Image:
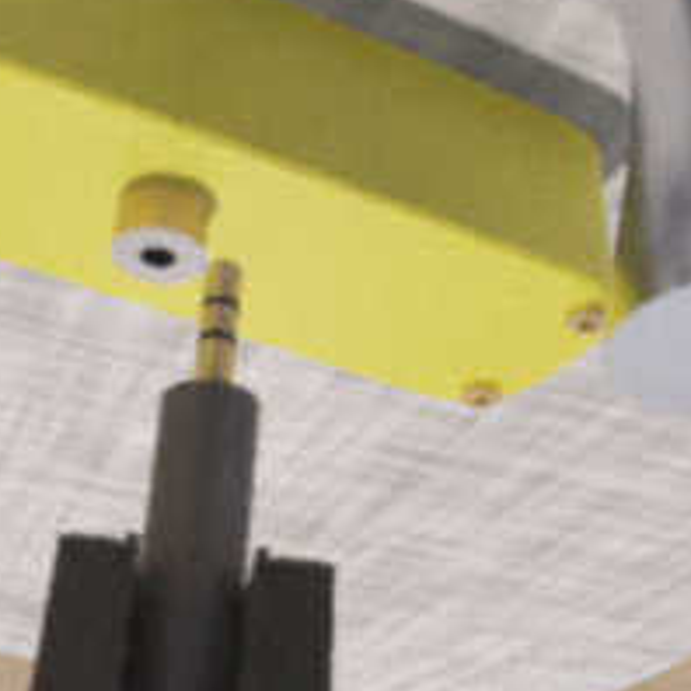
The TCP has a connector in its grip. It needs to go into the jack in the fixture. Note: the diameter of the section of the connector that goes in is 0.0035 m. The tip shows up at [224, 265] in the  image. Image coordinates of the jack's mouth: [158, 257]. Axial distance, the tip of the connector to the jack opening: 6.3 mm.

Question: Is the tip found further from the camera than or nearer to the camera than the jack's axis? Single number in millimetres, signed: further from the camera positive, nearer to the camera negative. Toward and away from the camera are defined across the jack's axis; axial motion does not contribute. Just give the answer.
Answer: -9

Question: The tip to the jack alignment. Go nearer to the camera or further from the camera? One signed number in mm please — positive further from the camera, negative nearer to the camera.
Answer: 9

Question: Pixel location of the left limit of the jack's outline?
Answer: [138, 254]

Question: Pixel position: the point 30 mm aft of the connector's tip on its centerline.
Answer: [191, 581]

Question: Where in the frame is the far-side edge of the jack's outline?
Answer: [157, 267]

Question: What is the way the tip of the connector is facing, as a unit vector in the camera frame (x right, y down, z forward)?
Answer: [0.13, -0.80, 0.58]

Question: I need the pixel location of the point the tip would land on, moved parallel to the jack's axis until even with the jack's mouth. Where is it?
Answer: [230, 209]
